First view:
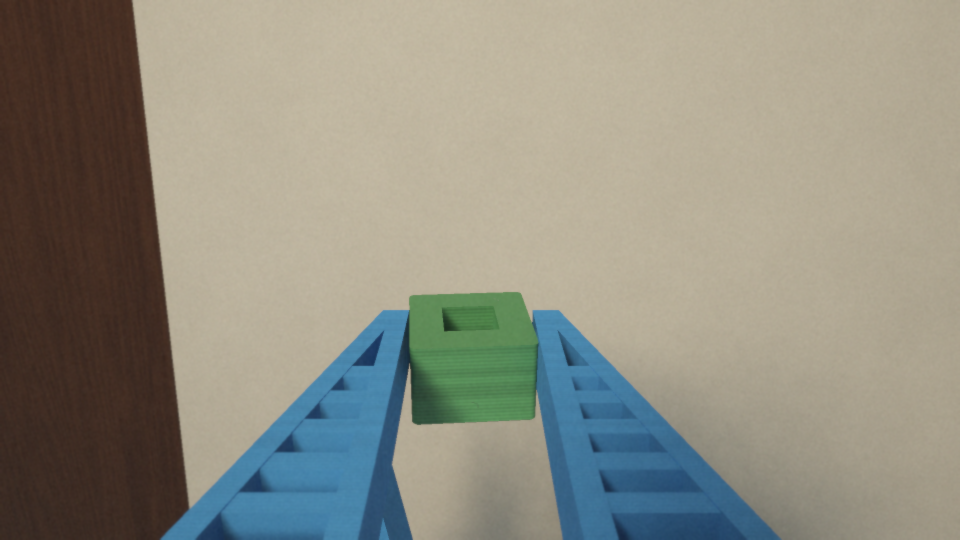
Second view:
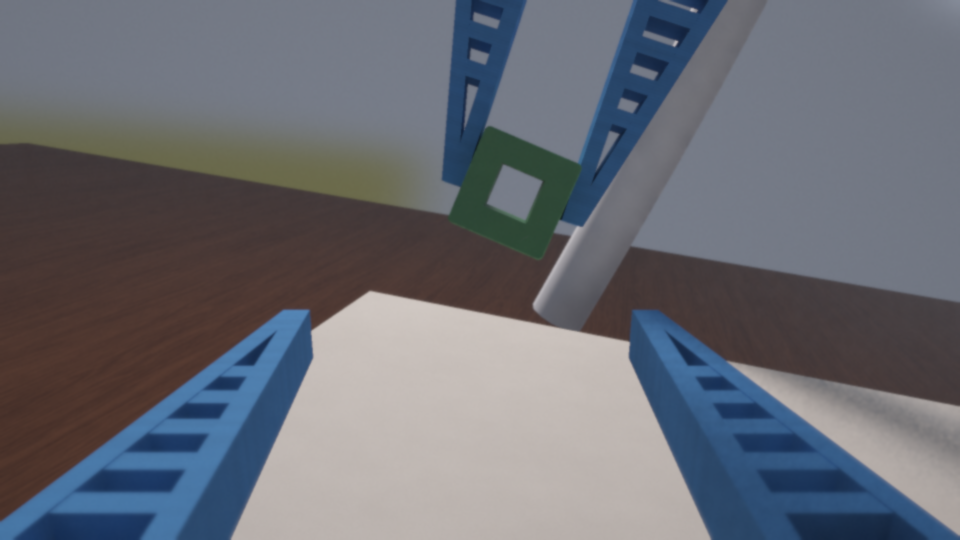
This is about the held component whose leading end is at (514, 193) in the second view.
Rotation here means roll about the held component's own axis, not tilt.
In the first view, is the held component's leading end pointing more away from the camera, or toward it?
Away
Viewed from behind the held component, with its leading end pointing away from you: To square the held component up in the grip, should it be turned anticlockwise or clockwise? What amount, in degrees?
5° clockwise
